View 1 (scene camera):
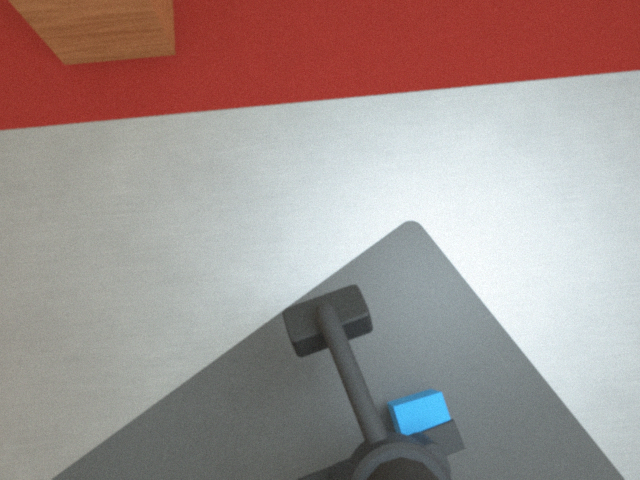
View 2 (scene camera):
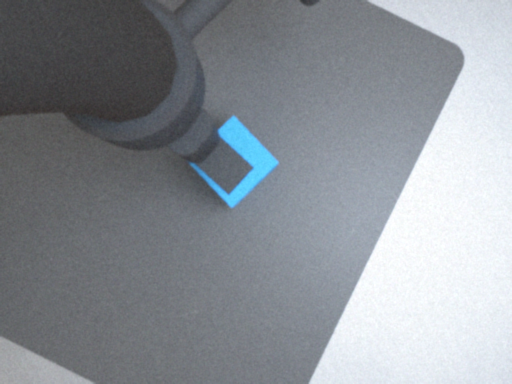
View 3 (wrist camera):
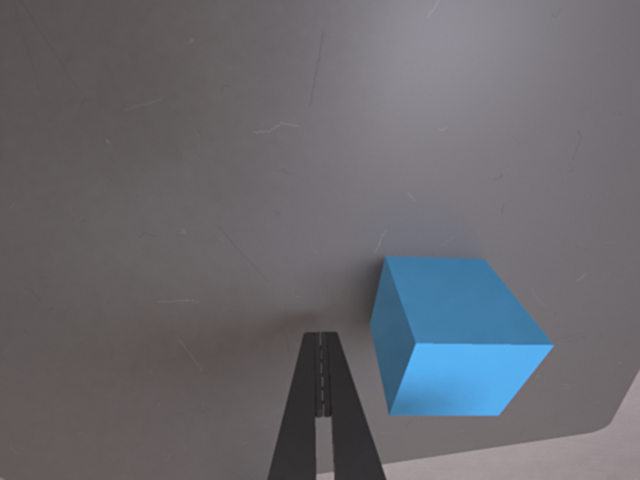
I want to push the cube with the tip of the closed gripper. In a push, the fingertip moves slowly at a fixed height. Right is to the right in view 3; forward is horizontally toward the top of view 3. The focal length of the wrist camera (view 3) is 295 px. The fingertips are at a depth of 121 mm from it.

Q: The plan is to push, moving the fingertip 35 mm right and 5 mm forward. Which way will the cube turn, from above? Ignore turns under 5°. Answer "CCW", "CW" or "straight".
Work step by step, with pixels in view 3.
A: The push goes from (320, 334) to (407, 325).
In view 3, it goes mostly right.
The center of mass is at (439, 332). Projected to the push's height, it's at (434, 321).
The push's line passes through the center of mass.
Pushing right, through the center of mass, slides it with almost no turn.
Answer: straight

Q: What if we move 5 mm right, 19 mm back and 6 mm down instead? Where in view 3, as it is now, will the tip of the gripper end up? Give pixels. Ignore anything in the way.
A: (329, 349)

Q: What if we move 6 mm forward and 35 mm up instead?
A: (324, 417)
